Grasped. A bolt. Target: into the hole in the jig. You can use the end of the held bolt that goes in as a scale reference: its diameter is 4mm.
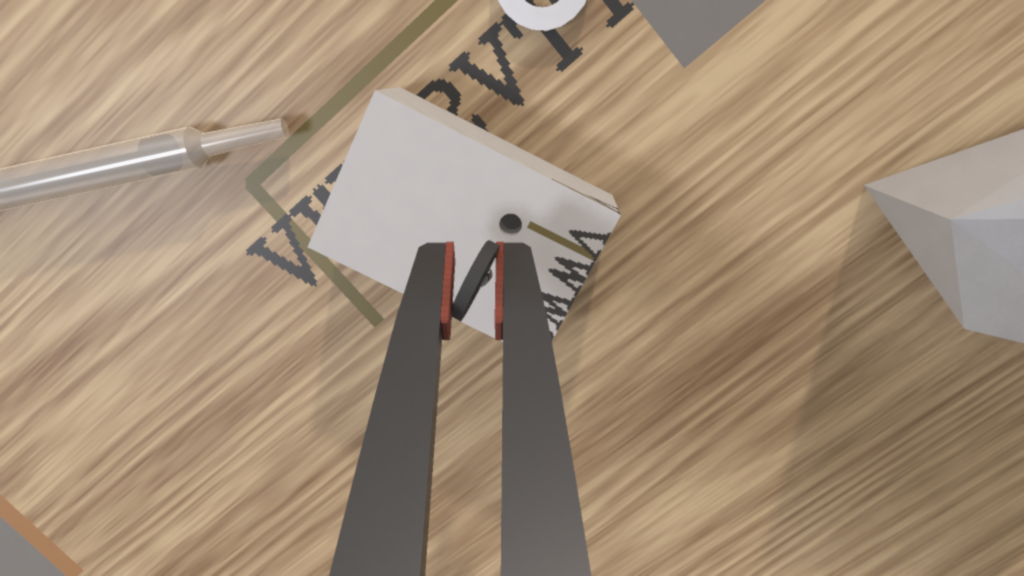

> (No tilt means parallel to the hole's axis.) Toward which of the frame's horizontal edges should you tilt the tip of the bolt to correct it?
Toward the top edge

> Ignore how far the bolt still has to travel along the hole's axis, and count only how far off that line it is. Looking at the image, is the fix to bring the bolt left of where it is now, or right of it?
The fix is to bring it right.

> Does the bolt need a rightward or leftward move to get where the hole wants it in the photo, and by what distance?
Rightward, 5 mm

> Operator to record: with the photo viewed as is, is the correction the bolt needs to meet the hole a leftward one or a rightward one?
Rightward

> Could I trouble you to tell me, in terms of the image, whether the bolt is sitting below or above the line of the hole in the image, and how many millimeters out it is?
Below, 8 mm

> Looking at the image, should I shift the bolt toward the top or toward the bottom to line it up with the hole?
Shift it toward the top of the image.
